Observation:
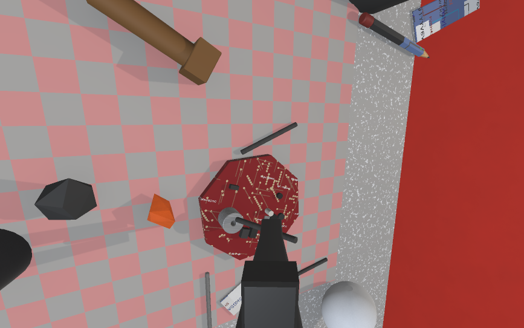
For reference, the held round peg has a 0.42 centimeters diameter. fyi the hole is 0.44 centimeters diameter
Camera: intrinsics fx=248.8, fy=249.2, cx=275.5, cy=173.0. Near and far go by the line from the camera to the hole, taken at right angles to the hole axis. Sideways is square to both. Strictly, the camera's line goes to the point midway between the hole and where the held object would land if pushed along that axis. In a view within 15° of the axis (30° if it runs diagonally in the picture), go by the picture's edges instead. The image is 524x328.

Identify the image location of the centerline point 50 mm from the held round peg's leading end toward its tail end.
[287, 237]
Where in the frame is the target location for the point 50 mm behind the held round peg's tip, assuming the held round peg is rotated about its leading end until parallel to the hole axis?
[265, 250]
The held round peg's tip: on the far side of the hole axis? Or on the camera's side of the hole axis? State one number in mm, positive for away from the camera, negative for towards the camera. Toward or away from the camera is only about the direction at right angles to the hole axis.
-1.2
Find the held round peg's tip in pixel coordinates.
[237, 219]
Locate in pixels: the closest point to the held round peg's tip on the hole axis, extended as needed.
[234, 223]
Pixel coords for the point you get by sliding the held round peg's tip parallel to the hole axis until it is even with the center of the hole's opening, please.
[236, 219]
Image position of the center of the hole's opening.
[233, 223]
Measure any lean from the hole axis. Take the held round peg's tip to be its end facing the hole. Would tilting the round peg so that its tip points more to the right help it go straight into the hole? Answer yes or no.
yes
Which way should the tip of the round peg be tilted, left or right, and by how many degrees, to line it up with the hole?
Right, 19 degrees
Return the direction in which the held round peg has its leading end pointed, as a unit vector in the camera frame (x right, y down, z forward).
[-0.75, -0.11, 0.65]
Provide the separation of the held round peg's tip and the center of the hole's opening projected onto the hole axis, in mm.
0.9 mm
